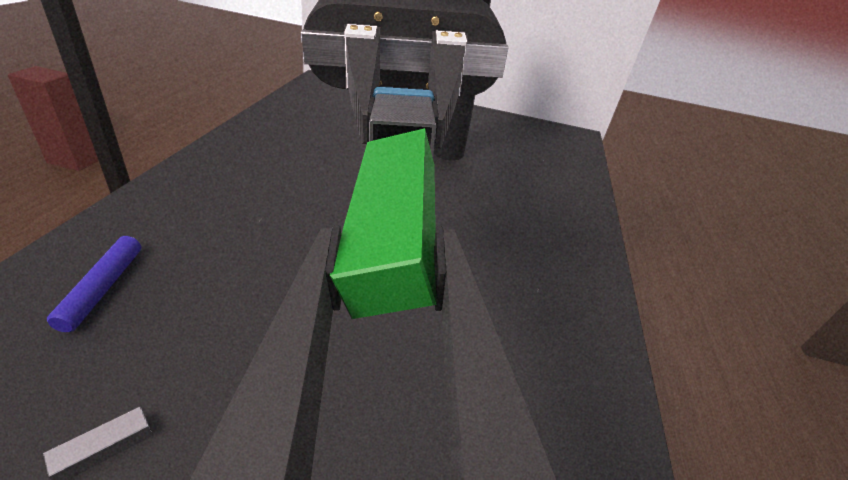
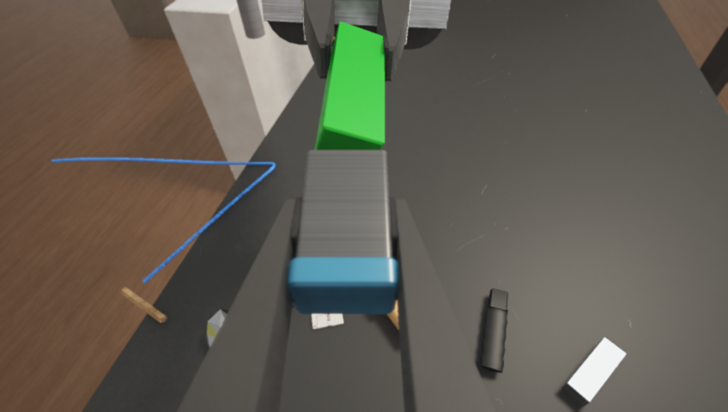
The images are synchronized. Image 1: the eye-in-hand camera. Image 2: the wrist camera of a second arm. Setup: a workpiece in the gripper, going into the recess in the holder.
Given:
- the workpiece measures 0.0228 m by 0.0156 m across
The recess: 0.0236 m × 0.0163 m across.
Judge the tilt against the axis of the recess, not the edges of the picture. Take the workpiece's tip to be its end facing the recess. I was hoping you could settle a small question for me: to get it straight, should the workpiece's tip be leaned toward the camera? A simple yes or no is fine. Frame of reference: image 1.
No

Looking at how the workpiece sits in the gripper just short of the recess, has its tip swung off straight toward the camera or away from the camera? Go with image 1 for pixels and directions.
Its tip has swung 4° toward the camera.

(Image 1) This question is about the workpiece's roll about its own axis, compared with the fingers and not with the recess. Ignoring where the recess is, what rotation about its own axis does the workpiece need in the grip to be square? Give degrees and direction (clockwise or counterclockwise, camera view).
16° clockwise

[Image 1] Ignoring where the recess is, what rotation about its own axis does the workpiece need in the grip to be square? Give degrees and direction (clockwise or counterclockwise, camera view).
16° clockwise

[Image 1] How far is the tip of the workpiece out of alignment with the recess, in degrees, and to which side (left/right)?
2 degrees, right

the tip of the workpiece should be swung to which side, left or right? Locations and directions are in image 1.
left

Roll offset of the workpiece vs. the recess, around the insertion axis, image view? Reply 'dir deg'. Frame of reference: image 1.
ccw 18

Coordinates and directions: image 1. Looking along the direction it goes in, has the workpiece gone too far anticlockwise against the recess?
Yes
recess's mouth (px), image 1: (401, 145)
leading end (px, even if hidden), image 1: (401, 152)
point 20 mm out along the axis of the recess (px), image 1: (401, 163)
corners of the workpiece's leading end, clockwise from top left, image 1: (370, 142), (423, 129), (432, 162), (381, 174)
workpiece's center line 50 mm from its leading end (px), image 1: (392, 223)
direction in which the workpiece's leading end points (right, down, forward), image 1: [0.02, -0.59, 0.81]
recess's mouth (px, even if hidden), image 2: (347, 168)
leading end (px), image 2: (348, 151)
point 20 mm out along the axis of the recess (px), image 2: (348, 129)
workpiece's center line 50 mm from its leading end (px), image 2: (354, 76)
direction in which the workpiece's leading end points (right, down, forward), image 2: [-0.04, 0.77, -0.63]
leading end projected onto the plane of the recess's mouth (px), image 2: (347, 168)
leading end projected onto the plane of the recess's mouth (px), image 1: (401, 145)

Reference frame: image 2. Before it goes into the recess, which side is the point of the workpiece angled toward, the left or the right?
It's angled toward the left.

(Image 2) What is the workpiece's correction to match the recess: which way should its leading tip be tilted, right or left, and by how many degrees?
Right, 2 degrees
